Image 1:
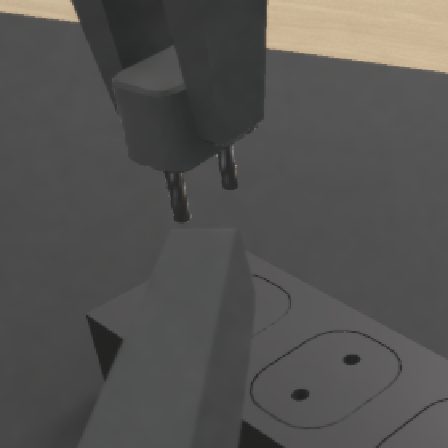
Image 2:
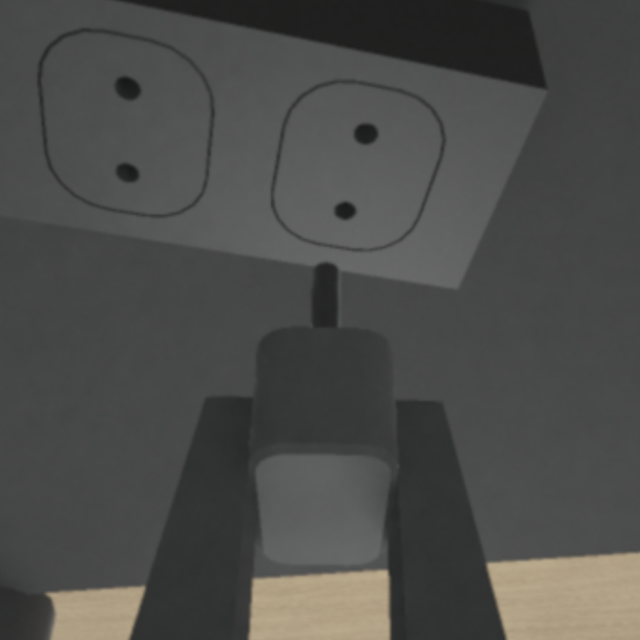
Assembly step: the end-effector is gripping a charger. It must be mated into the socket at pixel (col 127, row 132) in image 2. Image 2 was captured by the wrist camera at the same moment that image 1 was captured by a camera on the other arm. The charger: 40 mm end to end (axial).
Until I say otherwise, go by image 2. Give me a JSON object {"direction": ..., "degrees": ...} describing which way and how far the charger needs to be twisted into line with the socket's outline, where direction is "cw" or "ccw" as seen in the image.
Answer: {"direction": "cw", "degrees": 10}
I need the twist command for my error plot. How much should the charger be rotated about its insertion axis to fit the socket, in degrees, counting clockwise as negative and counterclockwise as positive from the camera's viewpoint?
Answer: -10°
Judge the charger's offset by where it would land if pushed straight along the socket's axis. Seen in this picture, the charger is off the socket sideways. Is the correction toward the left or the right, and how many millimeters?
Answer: Toward the left, 39.2 mm
